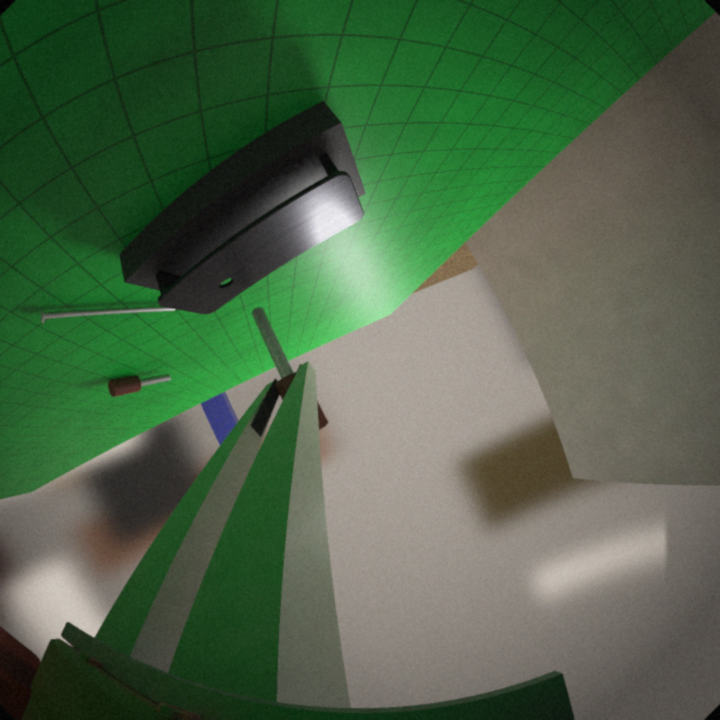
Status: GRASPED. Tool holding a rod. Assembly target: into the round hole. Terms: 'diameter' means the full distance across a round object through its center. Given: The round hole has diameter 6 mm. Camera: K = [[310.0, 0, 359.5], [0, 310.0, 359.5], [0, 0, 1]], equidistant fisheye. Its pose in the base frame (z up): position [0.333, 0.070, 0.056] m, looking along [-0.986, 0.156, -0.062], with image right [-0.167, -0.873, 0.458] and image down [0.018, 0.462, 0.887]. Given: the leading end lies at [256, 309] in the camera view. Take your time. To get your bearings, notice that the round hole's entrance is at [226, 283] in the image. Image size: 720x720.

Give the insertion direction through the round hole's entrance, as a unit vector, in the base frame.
[0.00, 0.00, -1.00]
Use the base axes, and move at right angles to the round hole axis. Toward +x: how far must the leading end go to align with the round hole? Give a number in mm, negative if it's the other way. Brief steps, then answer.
Move to the right ≈ -7.2 mm, along [-0.41, -0.91, 0.00]
Move further from the camera ≈ -21.0 mm, along [-0.91, 0.41, 0.00]
x: -7.2 × -0.41 + -21.0 × -0.91 = 22.1 mm
Final answer: 22.1
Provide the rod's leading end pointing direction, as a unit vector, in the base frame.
[0.00, 0.00, -1.00]
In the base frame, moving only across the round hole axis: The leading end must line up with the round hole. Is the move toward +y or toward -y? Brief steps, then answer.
Move to the right ≈ -7.2 mm, along [-0.41, -0.91, 0.00]
Move further from the camera ≈ -21.0 mm, along [-0.91, 0.41, 0.00]
y: -7.2 × -0.91 + -21.0 × 0.41 = -2.1 mm
Final answer: -y
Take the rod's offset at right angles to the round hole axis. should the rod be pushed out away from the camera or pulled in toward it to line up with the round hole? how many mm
pulled in toward the camera, 21.0 mm
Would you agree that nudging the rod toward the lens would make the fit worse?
No
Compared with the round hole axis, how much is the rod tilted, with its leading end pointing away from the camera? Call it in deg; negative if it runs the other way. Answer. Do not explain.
0
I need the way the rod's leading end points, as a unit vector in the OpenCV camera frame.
[-0.46, -0.89, 0.06]
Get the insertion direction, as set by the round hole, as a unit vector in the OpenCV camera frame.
[-0.46, -0.89, 0.06]
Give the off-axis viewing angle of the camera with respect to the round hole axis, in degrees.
63°
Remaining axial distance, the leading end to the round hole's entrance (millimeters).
6.7 mm
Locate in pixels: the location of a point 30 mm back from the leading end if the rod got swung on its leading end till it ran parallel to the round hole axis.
[285, 372]
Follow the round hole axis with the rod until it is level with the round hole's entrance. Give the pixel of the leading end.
[250, 295]
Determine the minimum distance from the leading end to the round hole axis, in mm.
22.2 mm
